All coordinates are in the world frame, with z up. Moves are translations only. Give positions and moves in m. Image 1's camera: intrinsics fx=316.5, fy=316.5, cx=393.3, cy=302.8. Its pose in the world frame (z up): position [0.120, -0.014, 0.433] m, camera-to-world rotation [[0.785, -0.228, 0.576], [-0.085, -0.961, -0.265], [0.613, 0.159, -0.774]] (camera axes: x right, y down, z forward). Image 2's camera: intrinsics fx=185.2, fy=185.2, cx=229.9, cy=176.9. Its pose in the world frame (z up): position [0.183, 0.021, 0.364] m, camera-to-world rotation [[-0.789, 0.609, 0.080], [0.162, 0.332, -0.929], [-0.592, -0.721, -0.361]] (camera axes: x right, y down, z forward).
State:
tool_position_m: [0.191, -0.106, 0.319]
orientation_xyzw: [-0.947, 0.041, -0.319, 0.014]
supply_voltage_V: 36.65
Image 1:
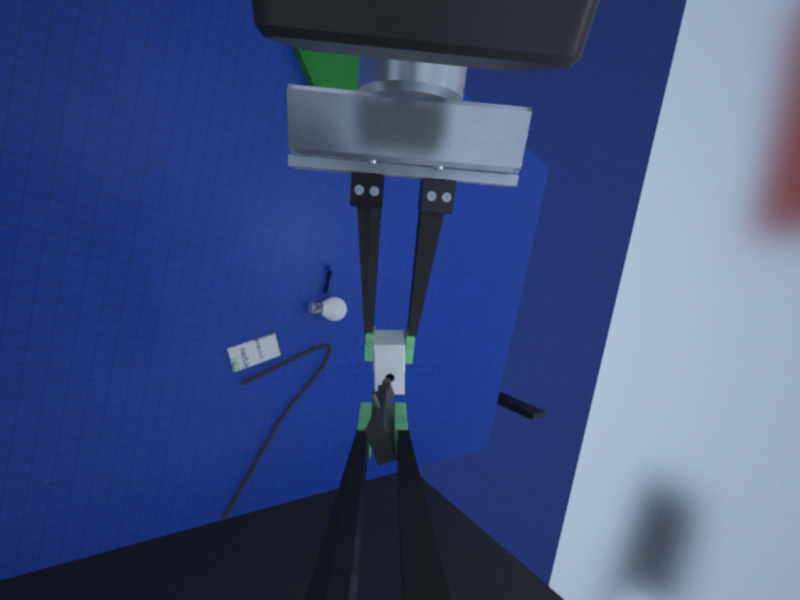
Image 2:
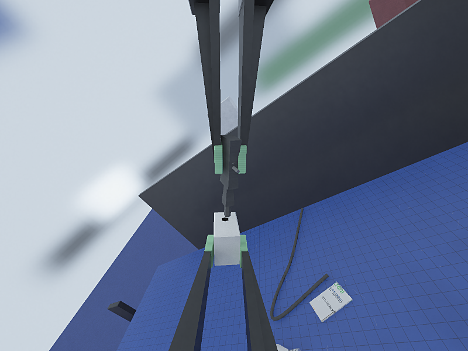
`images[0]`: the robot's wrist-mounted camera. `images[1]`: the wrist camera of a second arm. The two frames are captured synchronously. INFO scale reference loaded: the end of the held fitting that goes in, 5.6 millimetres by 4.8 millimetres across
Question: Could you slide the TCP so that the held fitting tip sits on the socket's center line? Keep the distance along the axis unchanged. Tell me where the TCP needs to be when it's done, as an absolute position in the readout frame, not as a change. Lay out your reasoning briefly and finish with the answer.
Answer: Now at [0.191, -0.106, 0.319]
Move by [0.002, 0.001, 0.001]
x: 0.191 + 0.002 = 0.193
y: -0.106 + 0.001 = -0.105
z: 0.319 + 0.001 = 0.320
=> [0.193, -0.105, 0.320]

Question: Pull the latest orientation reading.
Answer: [-0.947, 0.041, -0.319, 0.014]
